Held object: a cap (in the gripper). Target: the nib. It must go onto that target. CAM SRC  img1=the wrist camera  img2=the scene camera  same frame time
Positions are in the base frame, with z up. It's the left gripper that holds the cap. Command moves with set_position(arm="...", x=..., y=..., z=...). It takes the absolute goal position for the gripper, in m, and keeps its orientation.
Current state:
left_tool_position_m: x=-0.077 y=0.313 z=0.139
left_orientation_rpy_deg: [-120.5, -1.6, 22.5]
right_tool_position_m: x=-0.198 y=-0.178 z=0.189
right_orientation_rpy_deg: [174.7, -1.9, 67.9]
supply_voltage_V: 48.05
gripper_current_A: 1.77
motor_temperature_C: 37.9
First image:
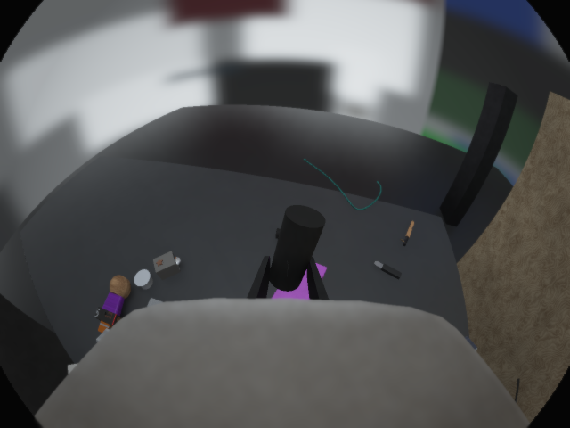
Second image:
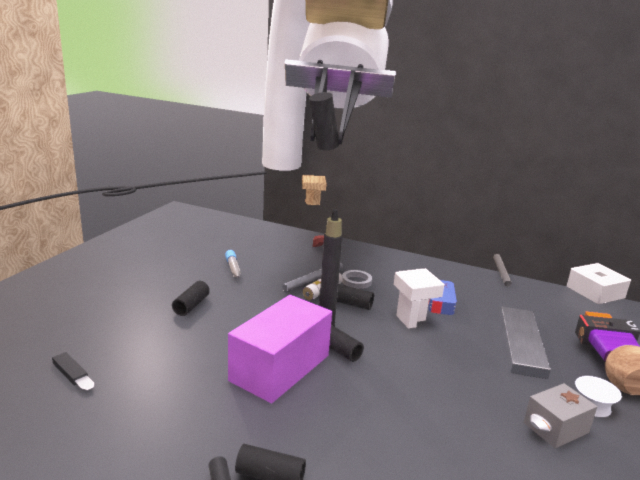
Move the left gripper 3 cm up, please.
set_position(arm="left", x=-0.077, y=0.313, z=0.169)
